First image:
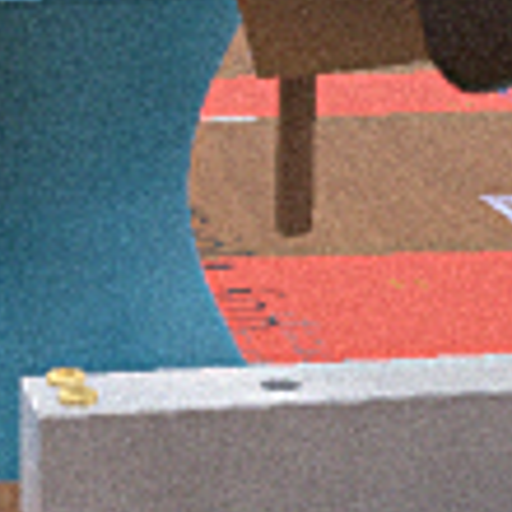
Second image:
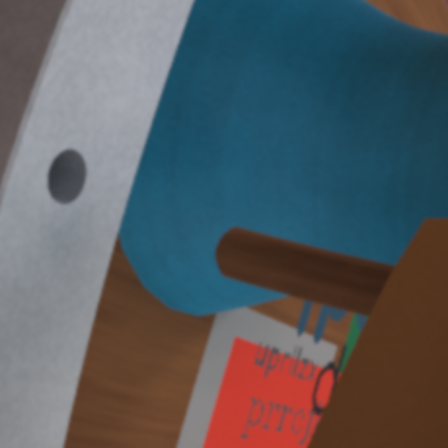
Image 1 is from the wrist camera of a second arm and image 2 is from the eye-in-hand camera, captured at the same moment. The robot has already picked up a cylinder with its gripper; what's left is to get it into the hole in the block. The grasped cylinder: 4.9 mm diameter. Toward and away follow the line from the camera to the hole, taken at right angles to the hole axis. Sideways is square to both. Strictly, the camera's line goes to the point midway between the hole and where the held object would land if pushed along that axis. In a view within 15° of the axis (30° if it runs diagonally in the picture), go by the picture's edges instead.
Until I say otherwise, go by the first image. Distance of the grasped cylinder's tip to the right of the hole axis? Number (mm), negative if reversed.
1.2

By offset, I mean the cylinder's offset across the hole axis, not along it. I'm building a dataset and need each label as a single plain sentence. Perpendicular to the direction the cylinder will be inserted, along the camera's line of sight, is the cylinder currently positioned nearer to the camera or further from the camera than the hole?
It is positioned further from the camera.

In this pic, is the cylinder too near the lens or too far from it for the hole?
Too far
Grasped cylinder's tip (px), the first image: [293, 235]
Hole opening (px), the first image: [280, 385]
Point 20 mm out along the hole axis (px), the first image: [283, 231]
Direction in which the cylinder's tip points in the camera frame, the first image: [0.02, 0.95, 0.31]
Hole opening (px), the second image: [67, 176]
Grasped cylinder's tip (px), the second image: [225, 250]
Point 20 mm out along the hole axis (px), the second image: [222, 222]
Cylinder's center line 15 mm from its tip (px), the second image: [368, 288]
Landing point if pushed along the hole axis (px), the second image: [83, 206]
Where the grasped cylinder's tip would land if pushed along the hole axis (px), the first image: [289, 377]
